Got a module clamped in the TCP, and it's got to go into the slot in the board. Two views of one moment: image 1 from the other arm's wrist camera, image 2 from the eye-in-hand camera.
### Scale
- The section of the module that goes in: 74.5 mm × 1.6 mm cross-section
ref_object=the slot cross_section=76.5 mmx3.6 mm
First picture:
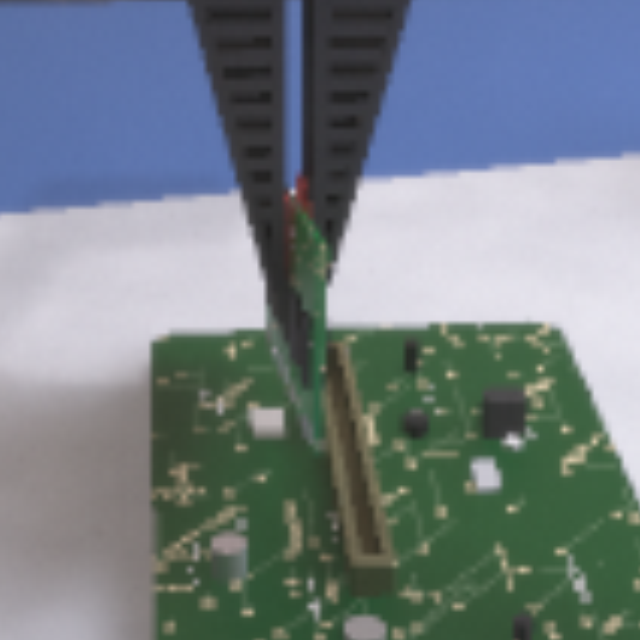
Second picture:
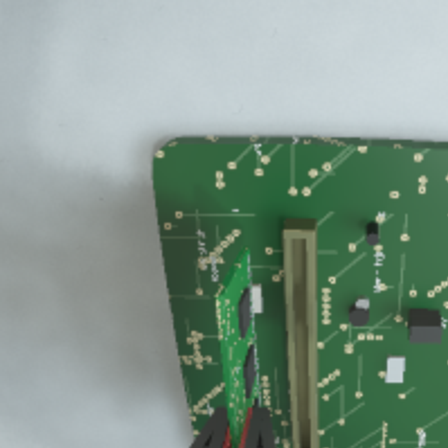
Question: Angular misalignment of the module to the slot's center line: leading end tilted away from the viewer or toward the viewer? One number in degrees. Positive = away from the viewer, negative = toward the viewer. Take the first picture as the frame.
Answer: -13
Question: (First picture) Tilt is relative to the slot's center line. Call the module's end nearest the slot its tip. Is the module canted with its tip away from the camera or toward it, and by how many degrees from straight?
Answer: Tip toward the camera, 13°
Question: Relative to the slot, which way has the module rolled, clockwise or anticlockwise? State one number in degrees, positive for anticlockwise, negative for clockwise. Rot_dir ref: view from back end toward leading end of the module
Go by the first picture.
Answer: 2
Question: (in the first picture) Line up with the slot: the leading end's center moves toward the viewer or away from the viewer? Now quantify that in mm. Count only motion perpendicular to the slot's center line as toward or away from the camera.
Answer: 0 mm
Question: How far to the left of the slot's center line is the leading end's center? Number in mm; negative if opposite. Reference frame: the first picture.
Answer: 11
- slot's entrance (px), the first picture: (348, 439)
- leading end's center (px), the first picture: (290, 391)
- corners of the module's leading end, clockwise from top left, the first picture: (266, 342), (274, 342), (320, 452), (311, 452)
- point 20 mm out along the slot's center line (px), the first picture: (350, 344)
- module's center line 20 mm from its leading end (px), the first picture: (293, 284)
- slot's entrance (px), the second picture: (302, 366)
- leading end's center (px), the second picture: (256, 387)
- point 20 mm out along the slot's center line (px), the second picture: (295, 417)
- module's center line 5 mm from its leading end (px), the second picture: (254, 397)
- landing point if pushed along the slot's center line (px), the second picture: (262, 363)
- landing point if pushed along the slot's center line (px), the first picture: (290, 439)
